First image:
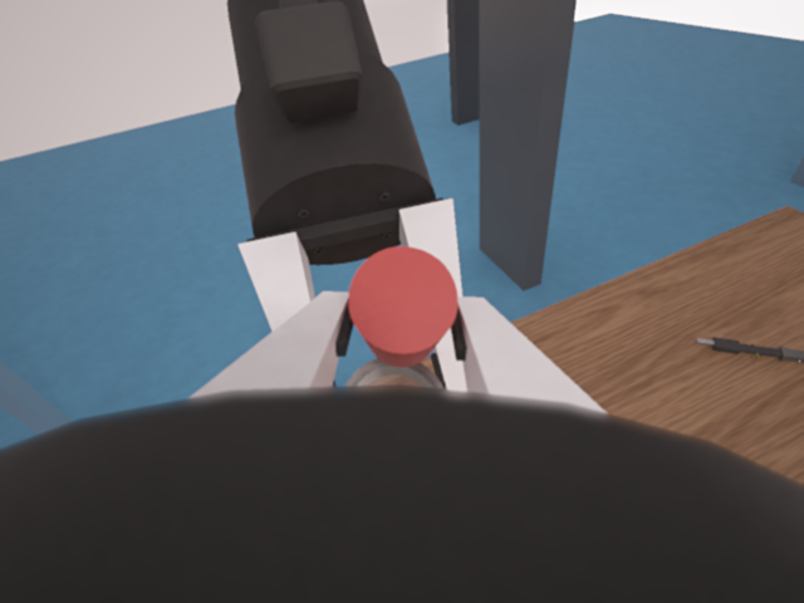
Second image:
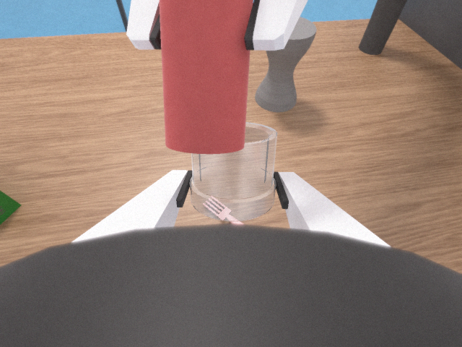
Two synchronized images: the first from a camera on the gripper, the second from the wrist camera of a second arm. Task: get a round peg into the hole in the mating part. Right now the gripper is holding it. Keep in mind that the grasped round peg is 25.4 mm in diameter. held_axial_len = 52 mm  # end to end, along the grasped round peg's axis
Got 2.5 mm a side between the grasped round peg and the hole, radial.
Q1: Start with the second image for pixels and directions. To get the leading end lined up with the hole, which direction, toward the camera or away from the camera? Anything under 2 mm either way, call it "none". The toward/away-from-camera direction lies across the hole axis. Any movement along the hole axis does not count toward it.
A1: away
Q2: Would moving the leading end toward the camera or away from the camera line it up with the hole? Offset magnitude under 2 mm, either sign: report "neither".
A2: away
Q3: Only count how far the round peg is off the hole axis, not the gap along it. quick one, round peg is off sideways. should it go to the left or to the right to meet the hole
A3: to the right
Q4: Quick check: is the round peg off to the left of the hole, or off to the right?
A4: It's off to the left.
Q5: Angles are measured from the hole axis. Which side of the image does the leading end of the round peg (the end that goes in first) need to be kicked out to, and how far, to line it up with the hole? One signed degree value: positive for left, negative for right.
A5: -2°
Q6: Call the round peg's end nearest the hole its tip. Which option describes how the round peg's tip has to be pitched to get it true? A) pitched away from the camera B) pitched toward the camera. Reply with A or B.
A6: A
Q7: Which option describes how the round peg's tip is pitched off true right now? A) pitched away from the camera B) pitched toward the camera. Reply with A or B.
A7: B
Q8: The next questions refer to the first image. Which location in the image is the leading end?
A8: (401, 330)
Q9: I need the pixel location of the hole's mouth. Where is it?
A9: (393, 410)
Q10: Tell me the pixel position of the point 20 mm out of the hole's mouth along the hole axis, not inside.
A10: (393, 405)
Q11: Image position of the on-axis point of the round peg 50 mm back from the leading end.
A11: (403, 300)
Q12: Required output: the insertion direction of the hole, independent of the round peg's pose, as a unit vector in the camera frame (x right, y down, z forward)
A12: [-0.02, 0.32, 0.95]
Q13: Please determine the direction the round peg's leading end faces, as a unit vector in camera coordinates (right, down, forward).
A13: [-0.02, 0.21, 0.98]
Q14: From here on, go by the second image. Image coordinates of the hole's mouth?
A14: (233, 131)
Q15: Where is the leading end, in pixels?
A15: (205, 144)
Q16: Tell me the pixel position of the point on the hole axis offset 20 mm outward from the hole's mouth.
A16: (234, 81)
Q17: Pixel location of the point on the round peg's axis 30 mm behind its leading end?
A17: (206, 41)
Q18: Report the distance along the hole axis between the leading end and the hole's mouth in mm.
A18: 2.2 mm
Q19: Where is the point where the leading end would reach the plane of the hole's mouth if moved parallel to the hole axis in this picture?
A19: (205, 150)
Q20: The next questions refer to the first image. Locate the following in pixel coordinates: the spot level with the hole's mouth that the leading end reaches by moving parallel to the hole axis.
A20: (401, 332)
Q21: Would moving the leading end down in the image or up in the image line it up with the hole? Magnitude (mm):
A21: down, 26.9 mm
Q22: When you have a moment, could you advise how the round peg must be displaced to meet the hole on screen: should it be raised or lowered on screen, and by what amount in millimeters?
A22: Lowered, 26.9 mm
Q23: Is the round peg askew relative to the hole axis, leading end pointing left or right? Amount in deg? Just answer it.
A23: 0 degrees
